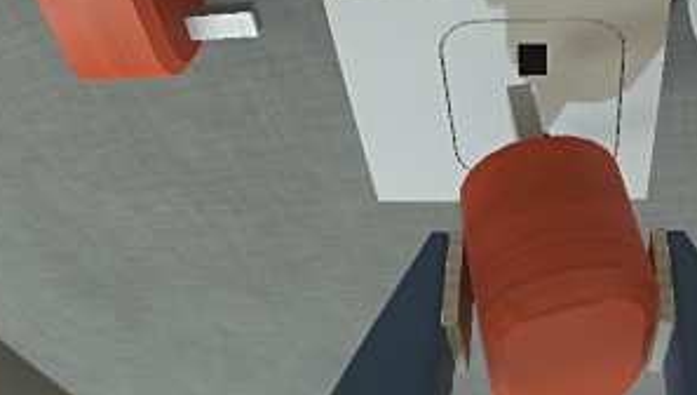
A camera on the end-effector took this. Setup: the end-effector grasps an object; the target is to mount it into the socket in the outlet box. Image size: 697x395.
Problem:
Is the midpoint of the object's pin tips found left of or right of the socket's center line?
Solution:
left
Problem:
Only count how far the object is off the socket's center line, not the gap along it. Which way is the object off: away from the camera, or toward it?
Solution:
away
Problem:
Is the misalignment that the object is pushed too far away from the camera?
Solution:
Yes
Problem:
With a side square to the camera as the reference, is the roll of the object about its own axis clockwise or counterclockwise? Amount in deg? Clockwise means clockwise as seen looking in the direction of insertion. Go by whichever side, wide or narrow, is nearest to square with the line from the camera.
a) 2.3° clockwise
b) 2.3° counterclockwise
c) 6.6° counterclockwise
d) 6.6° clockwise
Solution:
d
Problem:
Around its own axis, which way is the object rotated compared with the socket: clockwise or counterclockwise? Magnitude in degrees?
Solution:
0.0°
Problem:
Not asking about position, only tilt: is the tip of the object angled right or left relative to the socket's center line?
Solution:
left
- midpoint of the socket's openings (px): [534, 105]
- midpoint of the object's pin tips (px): [521, 140]
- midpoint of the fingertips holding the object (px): [558, 258]
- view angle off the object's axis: 47.3°
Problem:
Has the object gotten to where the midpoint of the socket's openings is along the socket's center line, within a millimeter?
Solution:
no
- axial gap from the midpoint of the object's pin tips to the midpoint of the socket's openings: 8.0 mm
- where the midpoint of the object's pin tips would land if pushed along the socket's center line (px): [522, 109]
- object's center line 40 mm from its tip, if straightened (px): [514, 338]
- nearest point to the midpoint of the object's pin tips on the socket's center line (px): [533, 136]
